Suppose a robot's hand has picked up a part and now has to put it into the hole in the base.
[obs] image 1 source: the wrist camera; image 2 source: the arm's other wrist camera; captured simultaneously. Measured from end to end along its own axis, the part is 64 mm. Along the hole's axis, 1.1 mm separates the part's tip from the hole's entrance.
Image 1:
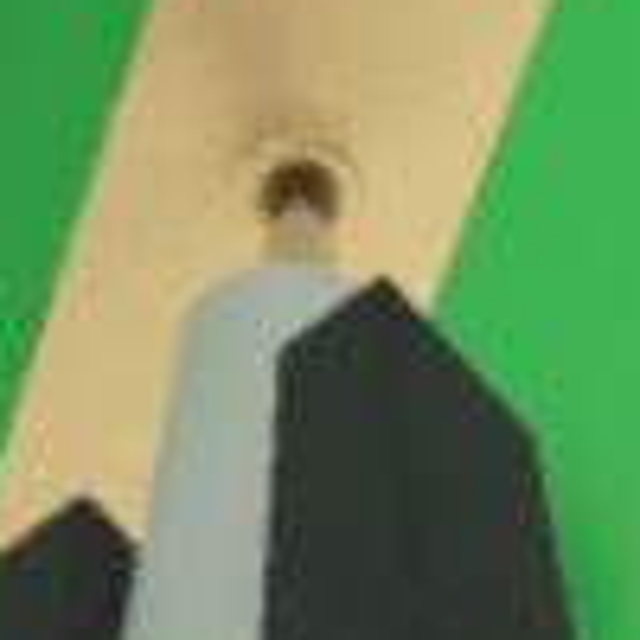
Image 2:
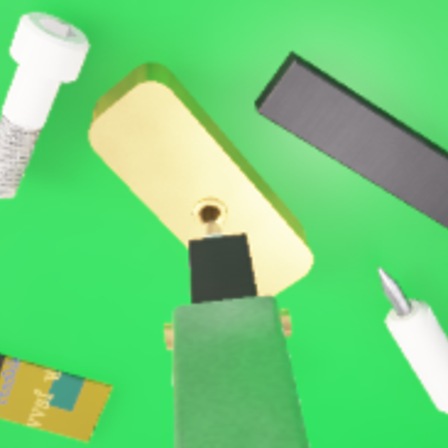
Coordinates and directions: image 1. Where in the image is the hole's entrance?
(297, 202)

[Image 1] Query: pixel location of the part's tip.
(302, 198)

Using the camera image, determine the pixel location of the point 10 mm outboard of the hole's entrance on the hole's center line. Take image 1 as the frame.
(293, 269)

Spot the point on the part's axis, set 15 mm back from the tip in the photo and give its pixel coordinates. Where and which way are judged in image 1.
(291, 307)

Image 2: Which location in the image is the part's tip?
(212, 219)

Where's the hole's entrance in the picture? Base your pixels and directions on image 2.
(210, 215)

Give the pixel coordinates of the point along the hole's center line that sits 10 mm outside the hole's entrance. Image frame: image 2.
(212, 233)

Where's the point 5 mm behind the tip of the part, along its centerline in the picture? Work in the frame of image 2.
(213, 228)

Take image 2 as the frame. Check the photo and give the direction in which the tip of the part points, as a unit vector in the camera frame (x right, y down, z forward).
[0.03, -0.52, 0.85]

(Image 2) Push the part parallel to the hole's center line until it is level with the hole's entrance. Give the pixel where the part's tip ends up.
(211, 217)

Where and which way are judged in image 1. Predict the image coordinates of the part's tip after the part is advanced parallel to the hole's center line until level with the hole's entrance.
(302, 191)

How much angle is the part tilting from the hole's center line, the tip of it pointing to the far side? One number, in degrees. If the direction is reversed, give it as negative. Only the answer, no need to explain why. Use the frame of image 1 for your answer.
-1.0

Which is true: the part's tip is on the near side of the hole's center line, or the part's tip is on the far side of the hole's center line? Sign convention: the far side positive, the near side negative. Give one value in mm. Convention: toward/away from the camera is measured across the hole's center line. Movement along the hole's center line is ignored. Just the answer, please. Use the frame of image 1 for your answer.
-0.8

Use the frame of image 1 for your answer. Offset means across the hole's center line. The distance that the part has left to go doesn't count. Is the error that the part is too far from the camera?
No

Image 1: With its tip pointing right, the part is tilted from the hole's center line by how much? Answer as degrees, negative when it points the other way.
1.2

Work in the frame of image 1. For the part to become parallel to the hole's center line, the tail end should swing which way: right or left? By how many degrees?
Right, 1.2°
